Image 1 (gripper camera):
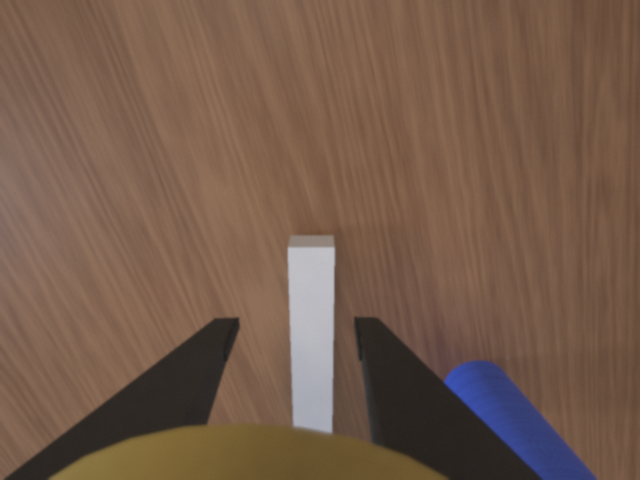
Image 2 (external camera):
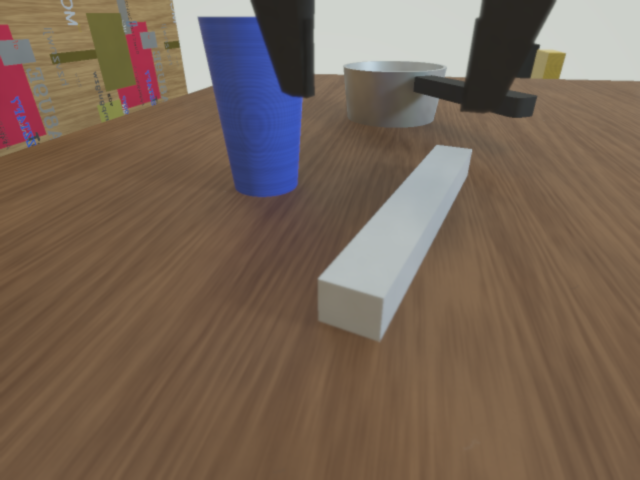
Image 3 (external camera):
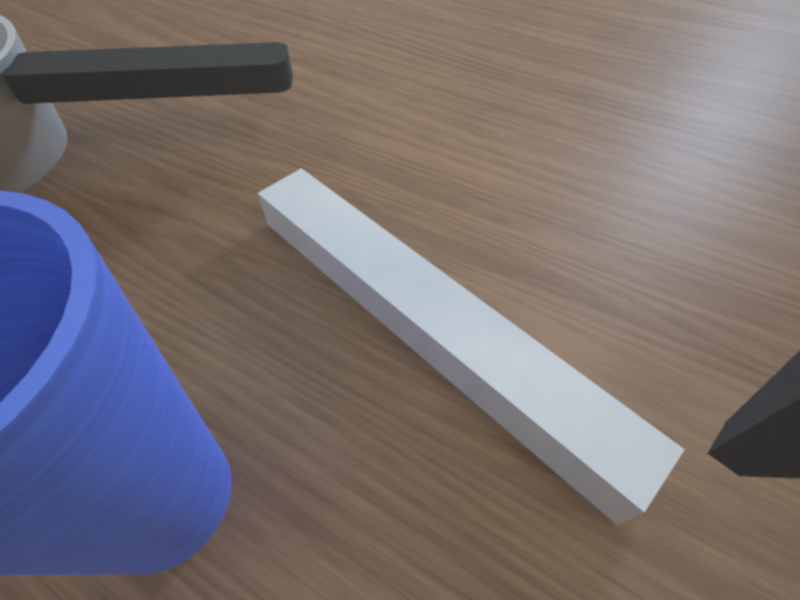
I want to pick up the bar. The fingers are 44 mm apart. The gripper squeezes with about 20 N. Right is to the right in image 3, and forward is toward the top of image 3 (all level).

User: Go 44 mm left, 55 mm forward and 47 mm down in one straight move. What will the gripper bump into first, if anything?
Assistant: Nothing
